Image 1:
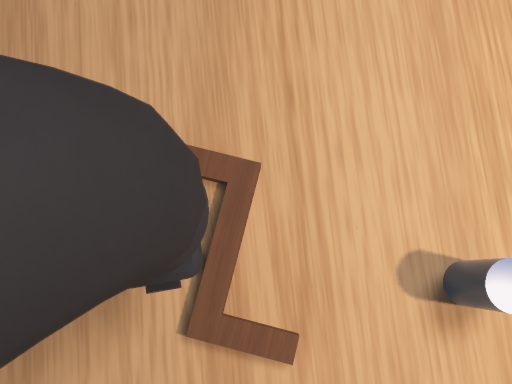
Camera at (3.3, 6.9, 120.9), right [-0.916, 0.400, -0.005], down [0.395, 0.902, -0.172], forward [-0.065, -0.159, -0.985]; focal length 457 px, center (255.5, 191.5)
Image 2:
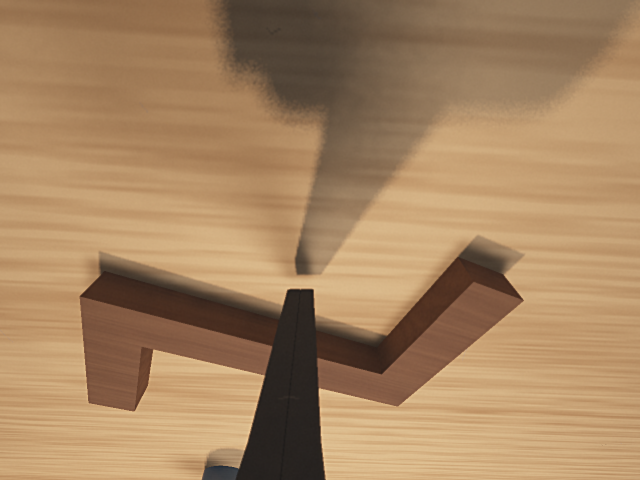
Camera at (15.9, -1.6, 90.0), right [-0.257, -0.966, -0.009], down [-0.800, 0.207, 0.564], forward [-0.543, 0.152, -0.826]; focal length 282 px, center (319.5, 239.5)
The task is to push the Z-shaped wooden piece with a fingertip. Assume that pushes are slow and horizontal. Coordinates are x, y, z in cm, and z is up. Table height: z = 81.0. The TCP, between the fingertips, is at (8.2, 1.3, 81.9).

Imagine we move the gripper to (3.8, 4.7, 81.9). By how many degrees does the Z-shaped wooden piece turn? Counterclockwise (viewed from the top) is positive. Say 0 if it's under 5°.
0
